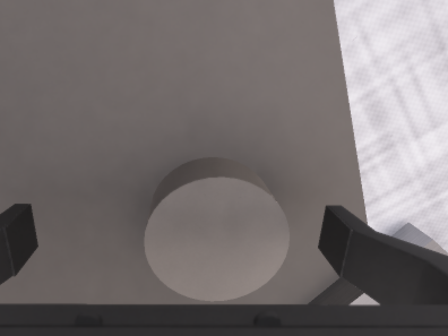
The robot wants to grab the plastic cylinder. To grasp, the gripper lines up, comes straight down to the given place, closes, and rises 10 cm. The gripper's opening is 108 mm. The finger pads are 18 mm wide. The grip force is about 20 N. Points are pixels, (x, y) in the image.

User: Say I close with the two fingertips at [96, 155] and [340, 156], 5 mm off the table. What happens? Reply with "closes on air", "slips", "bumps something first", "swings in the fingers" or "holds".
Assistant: slips
